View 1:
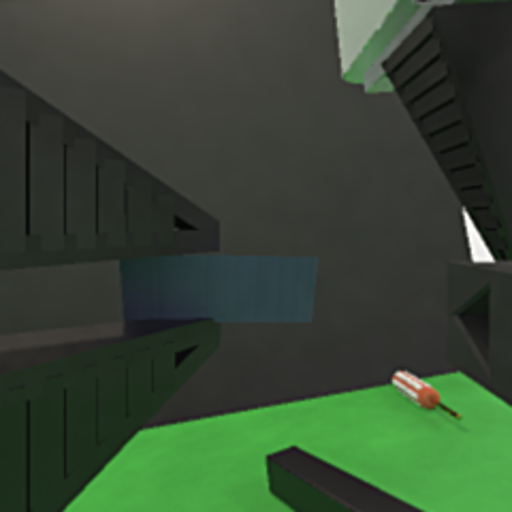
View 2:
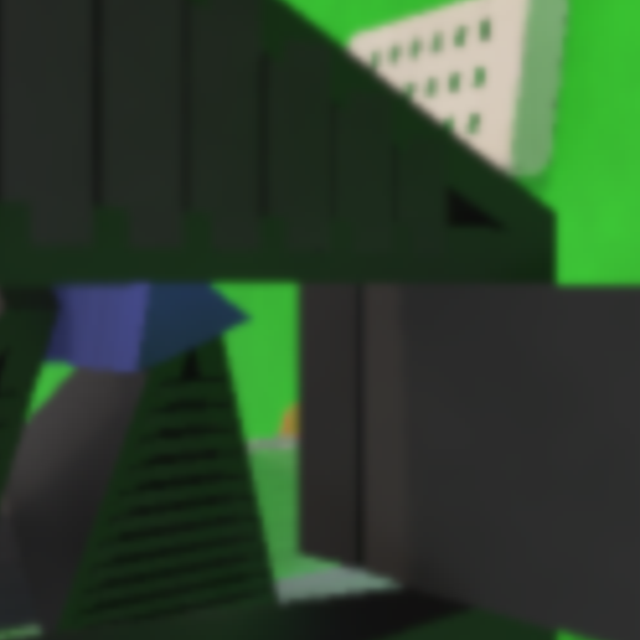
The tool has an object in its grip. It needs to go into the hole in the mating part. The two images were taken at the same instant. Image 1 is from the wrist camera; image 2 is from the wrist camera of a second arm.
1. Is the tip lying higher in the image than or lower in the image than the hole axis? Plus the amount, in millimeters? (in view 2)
Higher, 6.4 mm
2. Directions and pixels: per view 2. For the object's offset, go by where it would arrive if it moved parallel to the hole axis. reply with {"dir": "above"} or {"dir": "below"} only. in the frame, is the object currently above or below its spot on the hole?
{"dir": "above"}
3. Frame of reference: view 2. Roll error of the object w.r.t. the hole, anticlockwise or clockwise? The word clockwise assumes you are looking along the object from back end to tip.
Clockwise
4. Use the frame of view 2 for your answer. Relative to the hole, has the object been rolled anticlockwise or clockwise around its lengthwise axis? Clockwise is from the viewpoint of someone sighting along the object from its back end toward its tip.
Clockwise
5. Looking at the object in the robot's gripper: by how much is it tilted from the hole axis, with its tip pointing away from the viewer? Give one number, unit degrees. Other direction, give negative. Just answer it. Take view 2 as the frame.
1
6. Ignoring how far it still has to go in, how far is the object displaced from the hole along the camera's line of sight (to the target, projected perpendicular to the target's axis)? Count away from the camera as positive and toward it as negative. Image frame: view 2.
-6.5 mm
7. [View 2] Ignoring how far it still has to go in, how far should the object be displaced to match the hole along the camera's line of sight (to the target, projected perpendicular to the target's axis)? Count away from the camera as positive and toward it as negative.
+6.5 mm
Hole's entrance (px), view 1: (475, 324)
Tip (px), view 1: (311, 280)
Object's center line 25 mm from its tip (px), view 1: (148, 277)
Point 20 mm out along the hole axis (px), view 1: (340, 326)
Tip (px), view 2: (183, 310)
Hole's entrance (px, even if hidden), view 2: (398, 408)
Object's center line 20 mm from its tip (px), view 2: (83, 307)
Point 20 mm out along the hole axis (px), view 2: (264, 391)
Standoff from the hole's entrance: 23.1 mm
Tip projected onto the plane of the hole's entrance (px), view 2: (331, 315)
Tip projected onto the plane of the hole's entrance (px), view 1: (452, 279)
